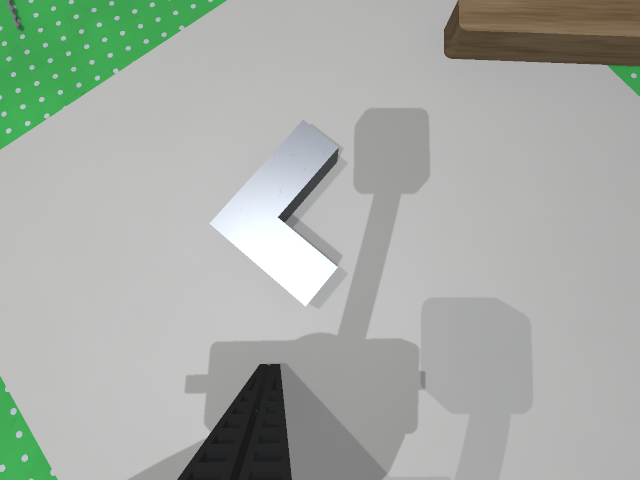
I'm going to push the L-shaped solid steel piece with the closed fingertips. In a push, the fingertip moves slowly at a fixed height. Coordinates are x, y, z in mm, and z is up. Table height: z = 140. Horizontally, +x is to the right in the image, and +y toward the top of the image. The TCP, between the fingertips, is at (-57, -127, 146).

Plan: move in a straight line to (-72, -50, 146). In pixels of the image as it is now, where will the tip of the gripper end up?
(248, 236)

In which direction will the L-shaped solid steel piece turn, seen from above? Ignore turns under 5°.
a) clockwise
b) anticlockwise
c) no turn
a

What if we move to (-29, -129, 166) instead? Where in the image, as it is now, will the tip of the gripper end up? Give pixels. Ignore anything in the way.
(318, 386)
